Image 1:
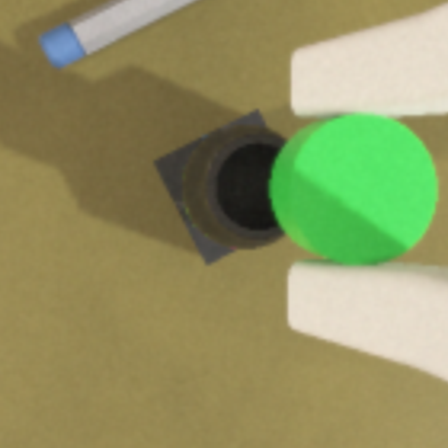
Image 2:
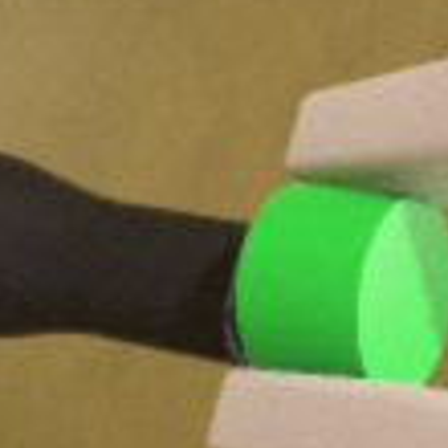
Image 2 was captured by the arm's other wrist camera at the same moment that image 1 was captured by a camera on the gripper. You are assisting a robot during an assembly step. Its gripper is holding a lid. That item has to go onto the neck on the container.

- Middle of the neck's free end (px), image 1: [259, 186]
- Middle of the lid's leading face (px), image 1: [339, 187]
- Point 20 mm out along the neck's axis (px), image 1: [269, 186]
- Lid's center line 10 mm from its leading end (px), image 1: [357, 189]
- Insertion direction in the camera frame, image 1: [-0.17, 0.05, 0.98]
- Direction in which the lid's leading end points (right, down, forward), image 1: [-0.28, 0.03, 0.96]
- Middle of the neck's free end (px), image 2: [259, 297]
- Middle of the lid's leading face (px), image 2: [288, 282]
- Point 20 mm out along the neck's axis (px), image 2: [432, 329]
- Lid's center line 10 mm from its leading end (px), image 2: [376, 293]
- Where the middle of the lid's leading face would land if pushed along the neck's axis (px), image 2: [218, 269]
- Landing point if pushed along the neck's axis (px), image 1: [332, 187]

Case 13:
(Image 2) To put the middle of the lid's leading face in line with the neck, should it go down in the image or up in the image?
Down

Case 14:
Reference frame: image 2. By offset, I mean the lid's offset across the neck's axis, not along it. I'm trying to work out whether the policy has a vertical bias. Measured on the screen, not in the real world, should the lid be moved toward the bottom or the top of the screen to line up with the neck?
Bottom

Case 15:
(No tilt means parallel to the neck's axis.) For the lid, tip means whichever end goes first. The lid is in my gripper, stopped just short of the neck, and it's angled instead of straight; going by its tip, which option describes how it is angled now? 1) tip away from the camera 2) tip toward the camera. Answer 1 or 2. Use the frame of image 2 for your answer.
1

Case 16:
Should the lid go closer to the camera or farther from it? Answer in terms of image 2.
Farther

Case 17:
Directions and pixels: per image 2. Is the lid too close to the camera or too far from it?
Too close
